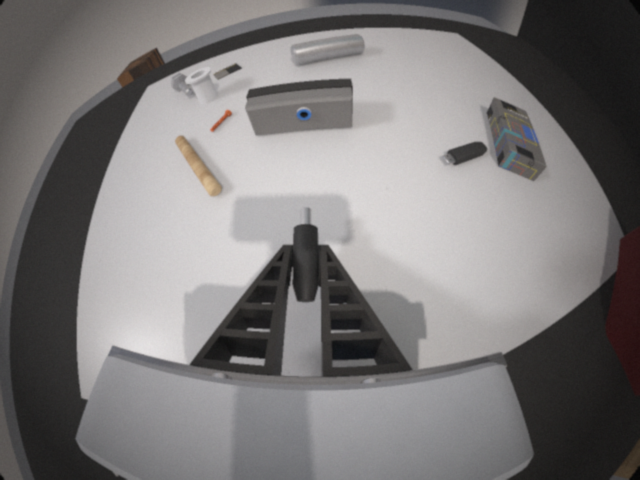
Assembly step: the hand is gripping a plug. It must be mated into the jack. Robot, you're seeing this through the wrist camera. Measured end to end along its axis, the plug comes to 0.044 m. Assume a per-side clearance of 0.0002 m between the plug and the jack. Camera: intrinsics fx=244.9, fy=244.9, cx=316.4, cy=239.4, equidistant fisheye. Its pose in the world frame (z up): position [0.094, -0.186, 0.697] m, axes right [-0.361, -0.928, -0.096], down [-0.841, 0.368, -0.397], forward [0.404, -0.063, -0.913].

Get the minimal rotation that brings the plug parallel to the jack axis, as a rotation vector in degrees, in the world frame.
[0, 0, -1]
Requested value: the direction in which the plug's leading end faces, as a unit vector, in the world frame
[0.94, -0.35, 0.00]
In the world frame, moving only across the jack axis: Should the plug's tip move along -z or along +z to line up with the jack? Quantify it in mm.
2 mm -z
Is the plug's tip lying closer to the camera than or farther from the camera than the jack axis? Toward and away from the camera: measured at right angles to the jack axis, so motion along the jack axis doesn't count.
Closer
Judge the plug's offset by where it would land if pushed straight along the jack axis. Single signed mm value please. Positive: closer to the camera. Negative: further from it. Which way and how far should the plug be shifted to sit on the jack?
-3
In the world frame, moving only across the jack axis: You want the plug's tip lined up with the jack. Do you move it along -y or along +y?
+y
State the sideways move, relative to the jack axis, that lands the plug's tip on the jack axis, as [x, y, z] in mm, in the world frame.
[1.3, 3.3, -2.5]
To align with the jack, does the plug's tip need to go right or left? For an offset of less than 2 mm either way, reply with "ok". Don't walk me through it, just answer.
Left
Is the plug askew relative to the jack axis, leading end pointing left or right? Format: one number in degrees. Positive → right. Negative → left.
-1
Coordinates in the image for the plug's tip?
(305,208)
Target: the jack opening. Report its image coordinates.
(303,114)
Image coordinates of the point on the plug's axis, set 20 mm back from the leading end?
(305,247)
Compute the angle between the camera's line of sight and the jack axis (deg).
37
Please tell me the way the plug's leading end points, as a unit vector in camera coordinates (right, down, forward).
[-0.01, -0.92, 0.40]
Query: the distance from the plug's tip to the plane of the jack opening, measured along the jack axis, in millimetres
77
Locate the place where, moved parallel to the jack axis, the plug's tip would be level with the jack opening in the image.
(308,111)
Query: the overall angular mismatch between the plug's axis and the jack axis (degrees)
1
